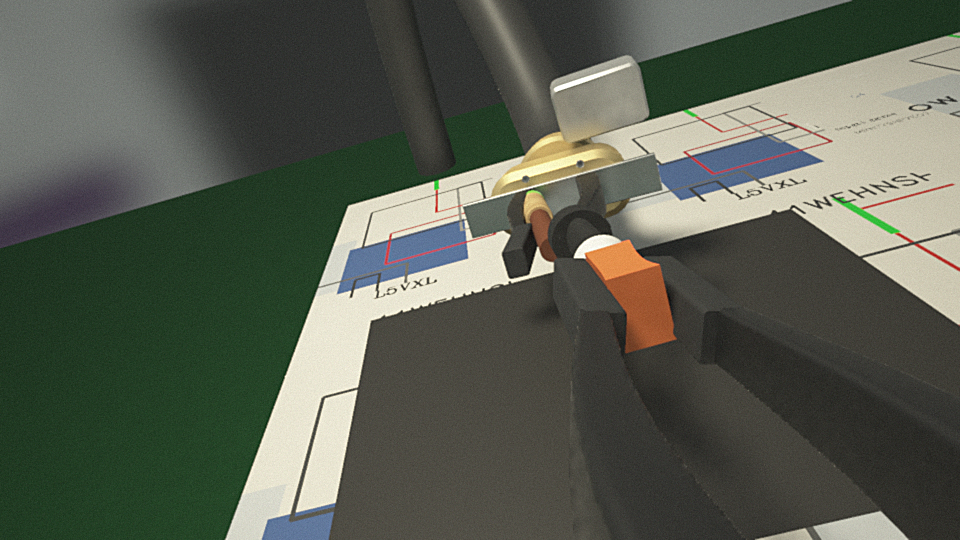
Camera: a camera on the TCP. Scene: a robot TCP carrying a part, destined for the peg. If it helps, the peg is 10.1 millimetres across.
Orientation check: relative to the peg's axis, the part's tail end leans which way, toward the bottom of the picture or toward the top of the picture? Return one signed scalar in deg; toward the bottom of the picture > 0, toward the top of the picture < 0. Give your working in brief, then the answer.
Leading end at (576, 233)
50 mm back along its center line: (606, 268)
If it were straight, that would be at (600, 268)
The difference has a component of 0.3 px toward the top of the picture
At about 3.31 px/mm, that's 0.3 / 3.31 = 0.1 mm
Its tail end leans asin(0.1 / 50) = 0° that way
=> 0

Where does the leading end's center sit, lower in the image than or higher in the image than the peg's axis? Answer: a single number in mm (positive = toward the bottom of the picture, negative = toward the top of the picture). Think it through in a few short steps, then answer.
Leading end at (576, 233), peg at (552, 249)
Gap along the axis ≈ 0.5 mm
Pushed straight on, it lands at (575, 232)
Its miss has a component of 17.2 px toward the top of the picture
Scale that way ≈ 2.55 px/mm
Offset = 17.2 / 2.55 = 6.7 mm
=> -6.7

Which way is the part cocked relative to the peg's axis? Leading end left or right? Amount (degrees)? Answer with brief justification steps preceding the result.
Leading end at (576, 233)
50 mm back along its center line: (606, 268)
If it were straight, that would be at (600, 268)
The difference has a component of 5.5 px right
At about 3.45 px/mm, that's 5.5 / 3.45 = 1.6 mm
Its tail end leans asin(1.6 / 50) = 2° that way, so its leading end points left
=> 2° left
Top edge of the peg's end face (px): (553, 236)
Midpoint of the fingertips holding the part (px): (612, 278)
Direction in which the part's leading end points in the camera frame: [0.00, -0.25, 0.97]
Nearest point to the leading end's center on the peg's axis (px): (553, 250)
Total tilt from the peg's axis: 2°
